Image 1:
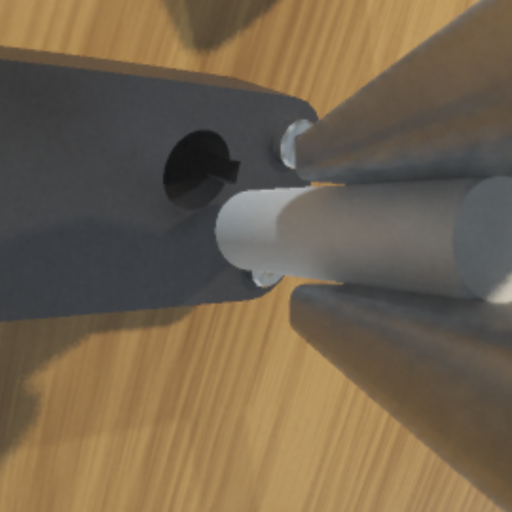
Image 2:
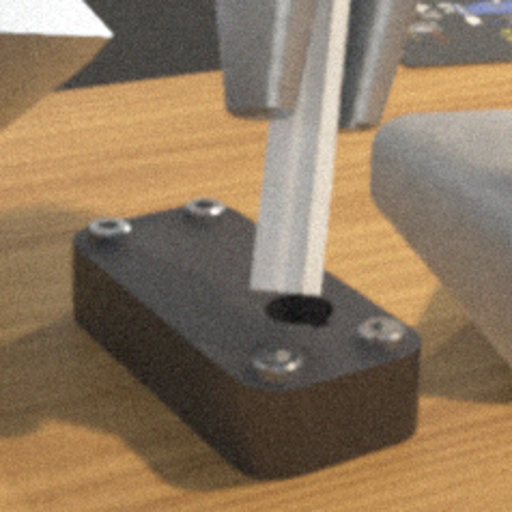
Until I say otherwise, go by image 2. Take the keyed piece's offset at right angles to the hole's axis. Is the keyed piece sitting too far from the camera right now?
No
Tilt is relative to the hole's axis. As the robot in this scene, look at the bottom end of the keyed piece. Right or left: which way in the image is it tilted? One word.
left
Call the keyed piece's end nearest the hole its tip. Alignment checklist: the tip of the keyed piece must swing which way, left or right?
right
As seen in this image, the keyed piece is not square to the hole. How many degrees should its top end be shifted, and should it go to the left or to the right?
5 degrees, to the left
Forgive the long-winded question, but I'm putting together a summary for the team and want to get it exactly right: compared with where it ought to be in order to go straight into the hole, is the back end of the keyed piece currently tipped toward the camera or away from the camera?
Away
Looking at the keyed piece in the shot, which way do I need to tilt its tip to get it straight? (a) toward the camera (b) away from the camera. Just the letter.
b
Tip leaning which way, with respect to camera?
Toward the camera.
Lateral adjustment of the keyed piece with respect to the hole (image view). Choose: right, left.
Right
